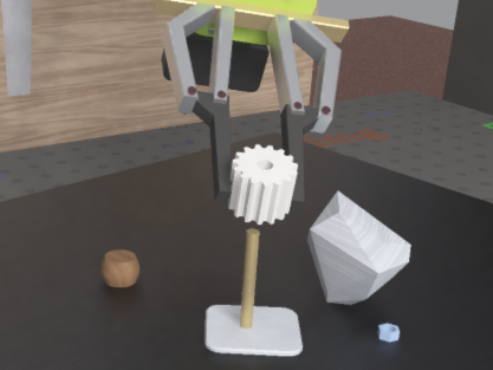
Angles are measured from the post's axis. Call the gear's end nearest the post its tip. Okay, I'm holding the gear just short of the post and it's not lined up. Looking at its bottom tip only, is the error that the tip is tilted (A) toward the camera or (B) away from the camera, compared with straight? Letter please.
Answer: B
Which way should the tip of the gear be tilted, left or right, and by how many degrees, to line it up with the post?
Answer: Right, 4.5 degrees
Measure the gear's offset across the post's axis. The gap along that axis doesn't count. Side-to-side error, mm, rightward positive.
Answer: 1.6 mm
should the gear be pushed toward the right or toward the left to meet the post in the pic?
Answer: toward the left
